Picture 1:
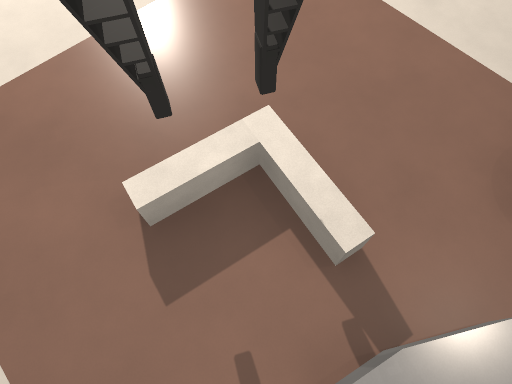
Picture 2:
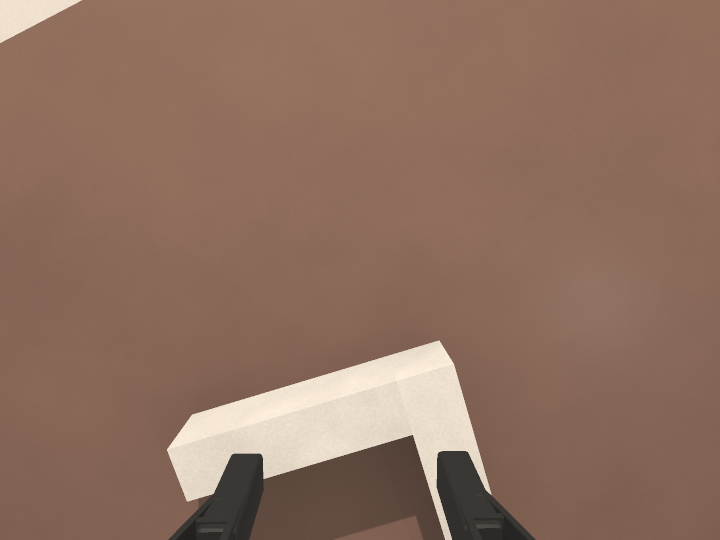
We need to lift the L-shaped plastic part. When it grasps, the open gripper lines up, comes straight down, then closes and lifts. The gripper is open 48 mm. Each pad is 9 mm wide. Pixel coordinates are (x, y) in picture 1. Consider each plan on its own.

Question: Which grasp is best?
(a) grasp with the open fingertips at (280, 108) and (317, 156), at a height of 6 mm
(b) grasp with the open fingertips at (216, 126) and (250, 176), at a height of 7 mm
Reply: (b)
